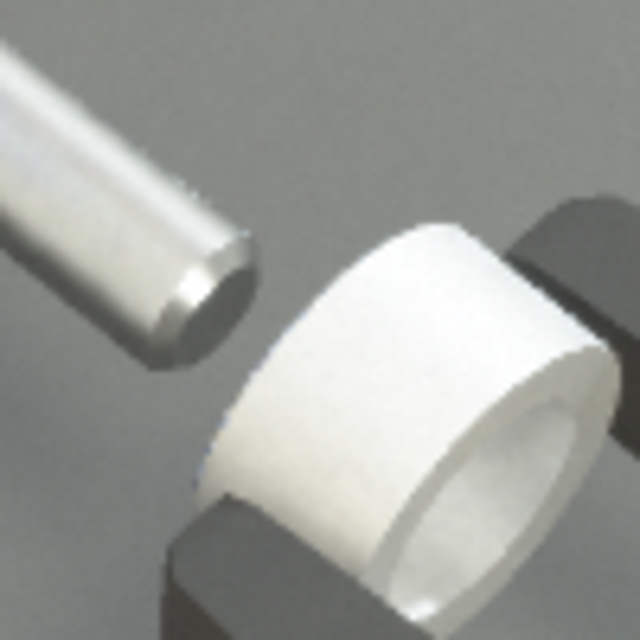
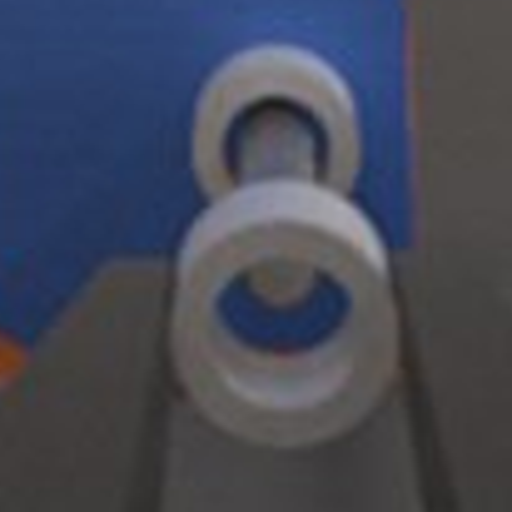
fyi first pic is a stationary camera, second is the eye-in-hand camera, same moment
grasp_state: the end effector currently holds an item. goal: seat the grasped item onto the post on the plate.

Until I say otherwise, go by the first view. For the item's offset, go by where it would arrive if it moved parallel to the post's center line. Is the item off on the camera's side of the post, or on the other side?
the camera's side
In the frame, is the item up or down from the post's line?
It's up from the line in the frame.
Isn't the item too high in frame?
Yes
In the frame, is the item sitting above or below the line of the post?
Above
